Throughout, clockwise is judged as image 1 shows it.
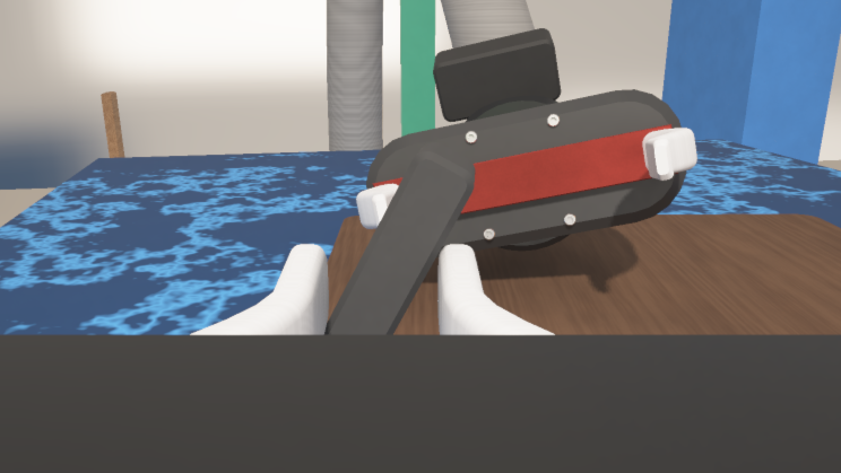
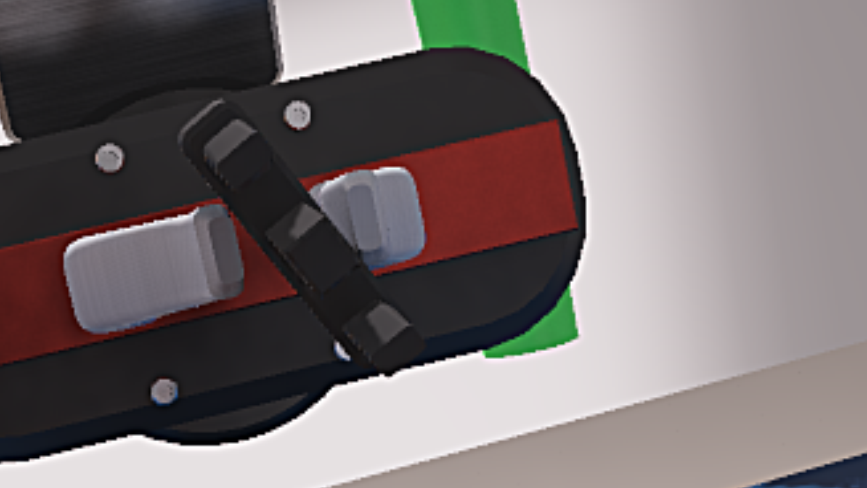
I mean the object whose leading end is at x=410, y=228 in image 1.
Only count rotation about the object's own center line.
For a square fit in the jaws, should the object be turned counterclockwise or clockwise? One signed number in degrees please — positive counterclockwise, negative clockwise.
28
